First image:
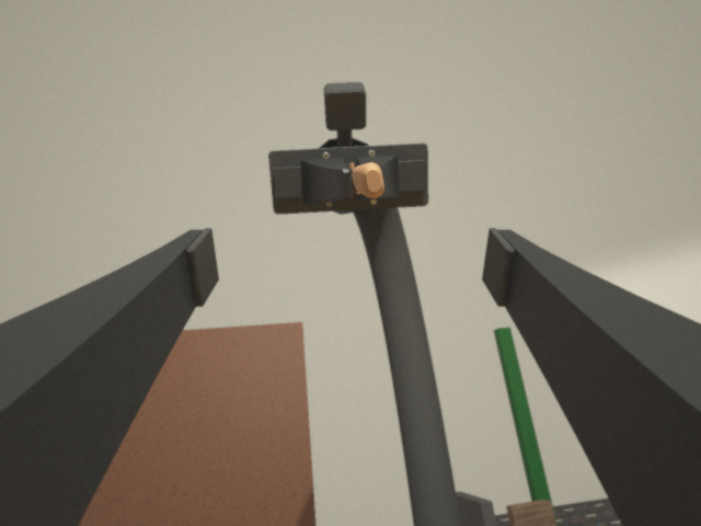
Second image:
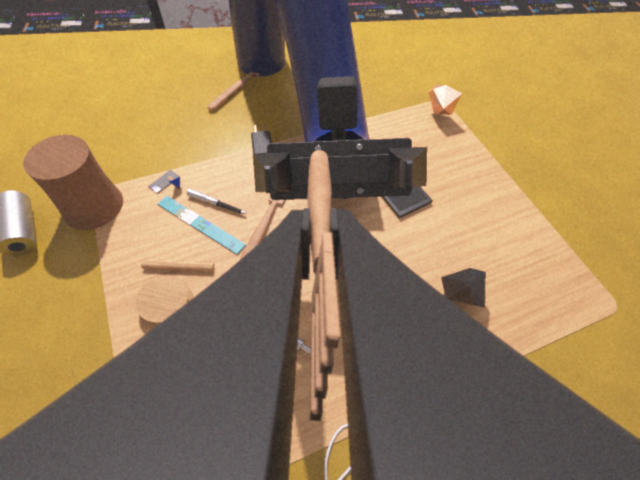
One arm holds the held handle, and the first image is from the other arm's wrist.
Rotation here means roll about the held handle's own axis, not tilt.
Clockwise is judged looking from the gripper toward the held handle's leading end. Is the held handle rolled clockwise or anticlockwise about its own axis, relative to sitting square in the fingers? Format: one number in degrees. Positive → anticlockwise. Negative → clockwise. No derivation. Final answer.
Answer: -9
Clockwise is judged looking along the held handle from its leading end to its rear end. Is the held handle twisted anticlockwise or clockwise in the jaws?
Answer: anticlockwise
